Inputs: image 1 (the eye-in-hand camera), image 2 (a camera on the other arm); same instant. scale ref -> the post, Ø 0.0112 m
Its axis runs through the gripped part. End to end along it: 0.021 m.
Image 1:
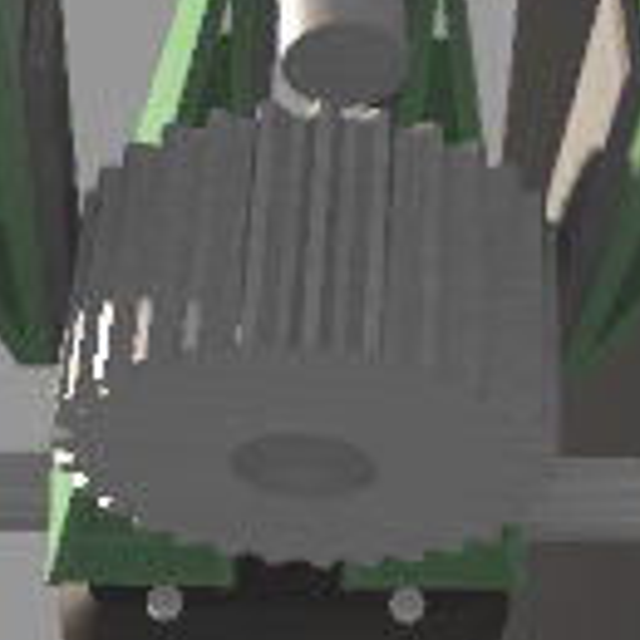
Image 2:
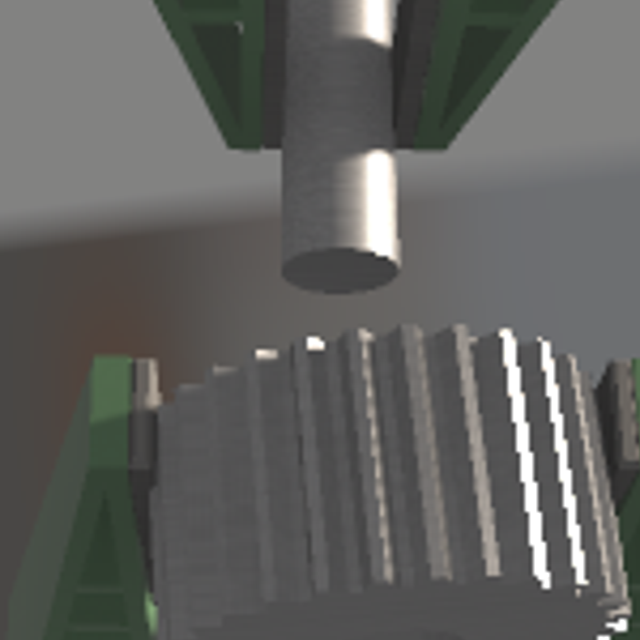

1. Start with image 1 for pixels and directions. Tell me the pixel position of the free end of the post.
(344, 65)

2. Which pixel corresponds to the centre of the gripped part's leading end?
(319, 242)

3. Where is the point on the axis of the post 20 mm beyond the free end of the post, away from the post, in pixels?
(352, 249)

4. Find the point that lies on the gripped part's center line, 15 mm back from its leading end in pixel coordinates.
(308, 401)

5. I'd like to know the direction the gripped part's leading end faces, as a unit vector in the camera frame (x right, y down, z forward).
[0.09, -0.89, 0.44]

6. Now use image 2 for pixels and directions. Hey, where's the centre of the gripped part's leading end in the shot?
(371, 424)

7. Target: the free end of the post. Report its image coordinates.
(339, 271)

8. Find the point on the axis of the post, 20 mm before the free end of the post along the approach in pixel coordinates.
(342, 474)

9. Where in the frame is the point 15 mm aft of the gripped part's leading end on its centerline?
(388, 583)

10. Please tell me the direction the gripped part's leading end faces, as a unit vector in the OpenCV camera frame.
[-0.07, -0.87, 0.48]

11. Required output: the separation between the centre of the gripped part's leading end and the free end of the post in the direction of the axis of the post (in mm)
16.5

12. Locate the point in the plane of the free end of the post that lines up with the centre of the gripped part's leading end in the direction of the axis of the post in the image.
(367, 255)

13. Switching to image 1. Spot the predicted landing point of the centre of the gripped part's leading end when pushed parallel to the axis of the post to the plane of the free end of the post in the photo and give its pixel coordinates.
(315, 94)

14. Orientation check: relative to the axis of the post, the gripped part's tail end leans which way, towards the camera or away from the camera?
Away

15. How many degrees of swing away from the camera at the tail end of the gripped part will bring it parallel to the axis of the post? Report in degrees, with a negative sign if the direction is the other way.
-4.4

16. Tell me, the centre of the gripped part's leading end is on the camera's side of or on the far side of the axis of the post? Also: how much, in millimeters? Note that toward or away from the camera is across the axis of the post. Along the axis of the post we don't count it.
3.7 mm to the far side

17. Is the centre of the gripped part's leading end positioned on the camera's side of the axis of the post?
No
